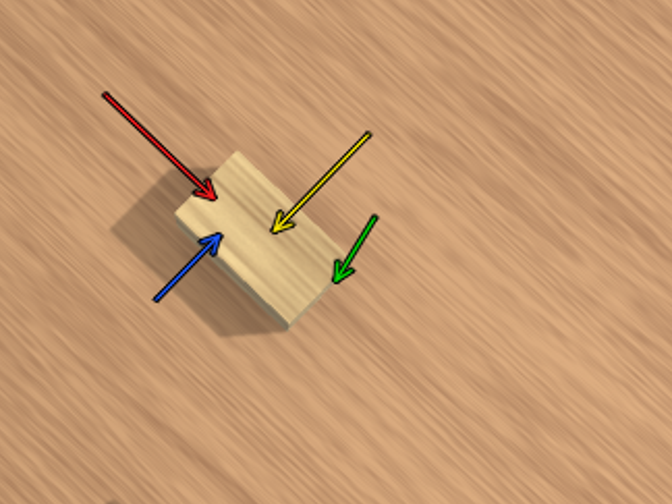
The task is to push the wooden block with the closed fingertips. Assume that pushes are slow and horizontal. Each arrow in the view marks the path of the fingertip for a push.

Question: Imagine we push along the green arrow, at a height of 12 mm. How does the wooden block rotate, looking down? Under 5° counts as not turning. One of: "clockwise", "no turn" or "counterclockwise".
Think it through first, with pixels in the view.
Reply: The push goes from [374, 217] to [336, 280].
In the view, it goes mostly down.
The center of mass is at [262, 242].
The push's line passes right of the center of mass.
Pushing down, right of the center of mass, turns it clockwise.
Answer: clockwise
